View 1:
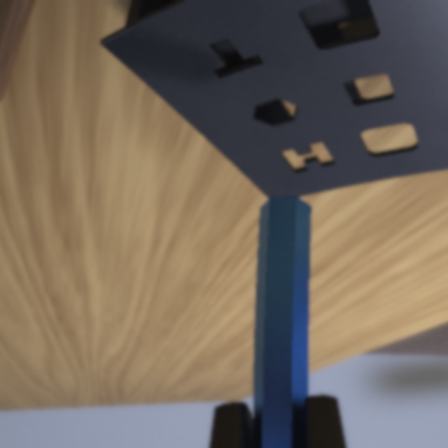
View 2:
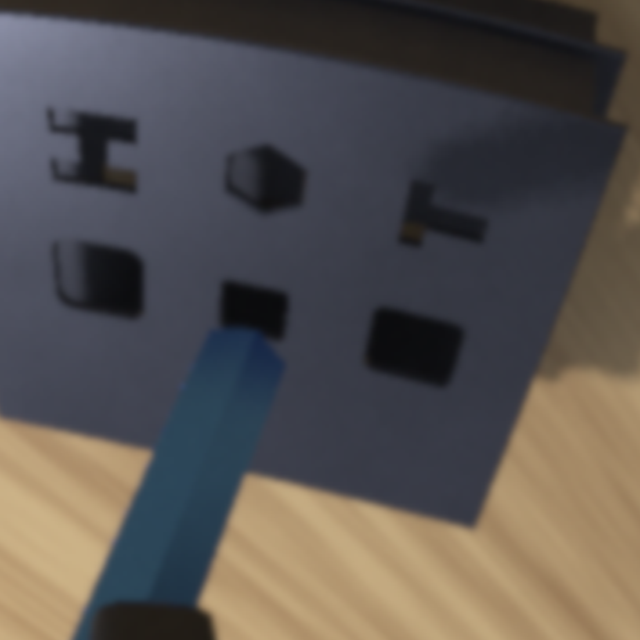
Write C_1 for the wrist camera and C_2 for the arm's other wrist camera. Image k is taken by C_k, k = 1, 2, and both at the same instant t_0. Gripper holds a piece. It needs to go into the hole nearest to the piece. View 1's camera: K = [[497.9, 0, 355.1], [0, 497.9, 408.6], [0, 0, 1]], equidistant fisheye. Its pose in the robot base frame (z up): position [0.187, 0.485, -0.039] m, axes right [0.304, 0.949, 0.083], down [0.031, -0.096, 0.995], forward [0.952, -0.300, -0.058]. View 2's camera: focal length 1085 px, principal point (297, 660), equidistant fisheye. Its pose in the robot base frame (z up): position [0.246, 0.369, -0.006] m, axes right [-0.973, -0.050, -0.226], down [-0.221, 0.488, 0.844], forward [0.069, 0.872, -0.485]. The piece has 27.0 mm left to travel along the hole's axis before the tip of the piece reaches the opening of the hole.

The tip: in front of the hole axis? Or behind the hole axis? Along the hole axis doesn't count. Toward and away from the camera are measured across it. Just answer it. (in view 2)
behind
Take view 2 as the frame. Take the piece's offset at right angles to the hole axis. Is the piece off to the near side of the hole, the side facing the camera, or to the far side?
far
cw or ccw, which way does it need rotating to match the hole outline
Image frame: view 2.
ccw
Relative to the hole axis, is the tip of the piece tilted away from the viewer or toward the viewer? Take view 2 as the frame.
away
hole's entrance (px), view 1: (274, 114)
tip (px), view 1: (285, 205)
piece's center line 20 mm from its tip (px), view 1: (282, 304)
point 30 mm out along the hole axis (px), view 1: (278, 231)
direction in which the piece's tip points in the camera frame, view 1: [0.00, -1.00, 0.03]
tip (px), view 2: (240, 360)
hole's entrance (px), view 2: (265, 181)
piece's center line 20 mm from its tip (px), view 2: (184, 495)
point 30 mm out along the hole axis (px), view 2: (191, 346)
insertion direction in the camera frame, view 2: [0.23, -0.84, 0.49]
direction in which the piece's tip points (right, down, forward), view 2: [0.22, -0.80, 0.56]
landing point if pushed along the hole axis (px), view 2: (299, 212)
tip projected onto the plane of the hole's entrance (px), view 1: (282, 98)
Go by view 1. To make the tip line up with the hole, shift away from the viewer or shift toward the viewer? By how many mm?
5.5 mm away
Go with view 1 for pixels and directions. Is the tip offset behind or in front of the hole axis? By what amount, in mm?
5.5 mm in front
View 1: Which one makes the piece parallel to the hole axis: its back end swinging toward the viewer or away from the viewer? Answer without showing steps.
toward
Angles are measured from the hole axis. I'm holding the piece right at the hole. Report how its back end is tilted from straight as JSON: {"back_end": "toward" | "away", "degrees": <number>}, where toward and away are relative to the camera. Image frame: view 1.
{"back_end": "away", "degrees": 2}
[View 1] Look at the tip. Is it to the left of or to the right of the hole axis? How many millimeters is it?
1.7 mm right
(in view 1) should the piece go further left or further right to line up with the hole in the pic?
further left
